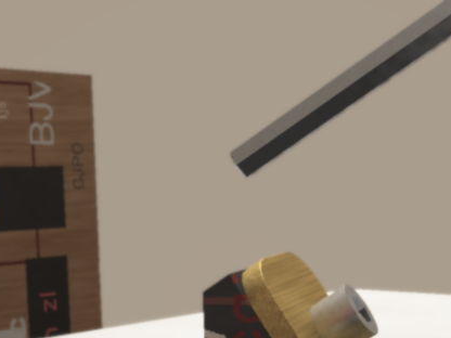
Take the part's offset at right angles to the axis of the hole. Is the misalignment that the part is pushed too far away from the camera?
No
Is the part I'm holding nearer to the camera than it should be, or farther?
It's nearer than it should be.
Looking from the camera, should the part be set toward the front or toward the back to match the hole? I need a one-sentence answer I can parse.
It should be set toward the back.
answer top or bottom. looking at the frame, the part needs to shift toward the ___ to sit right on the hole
bottom
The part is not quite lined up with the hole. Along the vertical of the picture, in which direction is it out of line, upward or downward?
Upward
